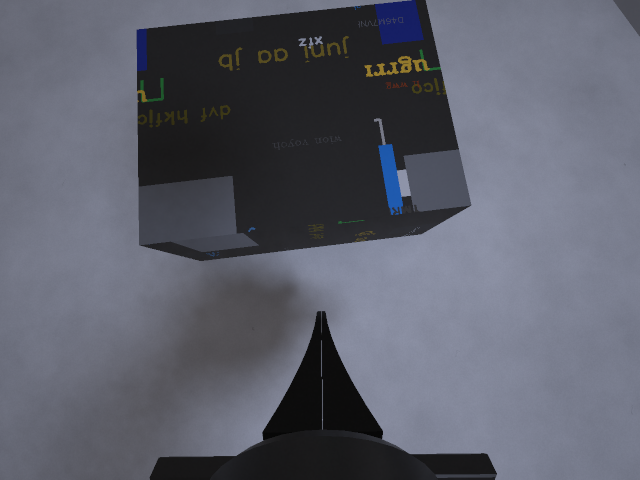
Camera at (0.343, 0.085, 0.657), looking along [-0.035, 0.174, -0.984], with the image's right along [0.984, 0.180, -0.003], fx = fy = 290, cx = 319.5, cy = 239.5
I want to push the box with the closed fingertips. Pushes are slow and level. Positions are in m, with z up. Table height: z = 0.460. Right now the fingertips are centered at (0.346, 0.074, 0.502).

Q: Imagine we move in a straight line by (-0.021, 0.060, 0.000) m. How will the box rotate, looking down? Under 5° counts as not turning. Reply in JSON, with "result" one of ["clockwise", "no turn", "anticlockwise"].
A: {"result": "no turn"}

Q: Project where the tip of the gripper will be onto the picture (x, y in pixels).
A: (303, 199)

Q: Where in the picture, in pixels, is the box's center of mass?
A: (298, 146)

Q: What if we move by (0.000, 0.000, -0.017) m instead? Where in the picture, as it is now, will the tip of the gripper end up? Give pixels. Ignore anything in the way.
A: (321, 312)

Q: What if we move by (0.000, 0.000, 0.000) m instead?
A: (321, 315)

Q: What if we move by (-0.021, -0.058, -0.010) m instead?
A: (260, 419)

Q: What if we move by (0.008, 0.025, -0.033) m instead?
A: (340, 273)
